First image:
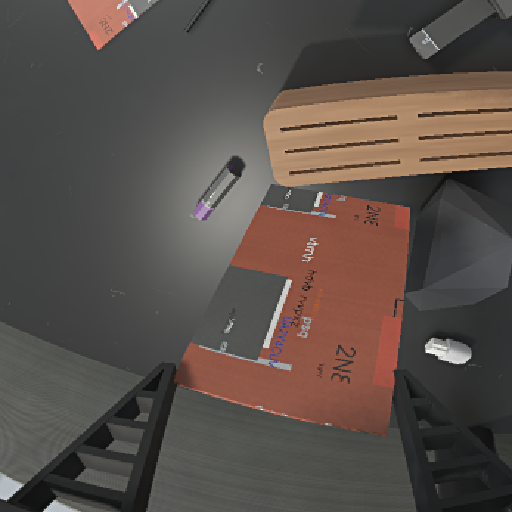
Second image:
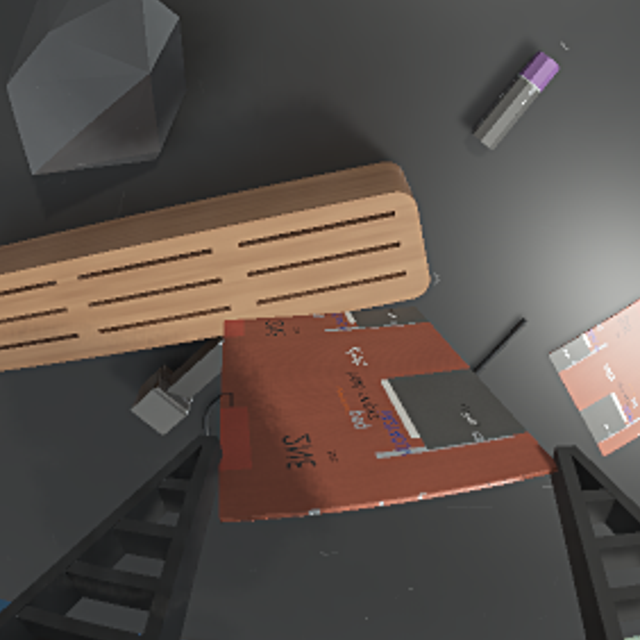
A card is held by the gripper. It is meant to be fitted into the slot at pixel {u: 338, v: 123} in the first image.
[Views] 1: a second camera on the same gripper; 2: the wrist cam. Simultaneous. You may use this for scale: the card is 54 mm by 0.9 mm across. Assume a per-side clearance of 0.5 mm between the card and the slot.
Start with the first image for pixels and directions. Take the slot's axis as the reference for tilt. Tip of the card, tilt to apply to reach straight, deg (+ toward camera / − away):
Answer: -9°

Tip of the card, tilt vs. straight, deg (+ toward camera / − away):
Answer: 9°

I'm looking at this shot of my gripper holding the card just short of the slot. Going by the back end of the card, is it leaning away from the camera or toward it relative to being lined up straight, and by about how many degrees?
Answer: Away from the camera, 9°

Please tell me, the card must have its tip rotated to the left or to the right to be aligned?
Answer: To the left.

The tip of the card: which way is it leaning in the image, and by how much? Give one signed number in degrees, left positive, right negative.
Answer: -9°

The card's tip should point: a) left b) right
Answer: a

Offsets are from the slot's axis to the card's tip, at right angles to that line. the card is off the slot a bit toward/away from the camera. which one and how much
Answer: away, 14.2 mm

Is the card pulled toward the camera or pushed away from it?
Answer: pushed

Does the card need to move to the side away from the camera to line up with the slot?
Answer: No

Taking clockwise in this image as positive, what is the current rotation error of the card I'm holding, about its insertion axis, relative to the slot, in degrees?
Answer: +12°

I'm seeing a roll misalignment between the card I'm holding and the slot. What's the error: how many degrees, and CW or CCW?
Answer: 12° CW

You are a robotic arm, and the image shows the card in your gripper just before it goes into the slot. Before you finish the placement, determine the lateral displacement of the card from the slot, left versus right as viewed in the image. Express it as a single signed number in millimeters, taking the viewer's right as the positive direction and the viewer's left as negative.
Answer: +1.3 mm

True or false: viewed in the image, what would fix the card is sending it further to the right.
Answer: False
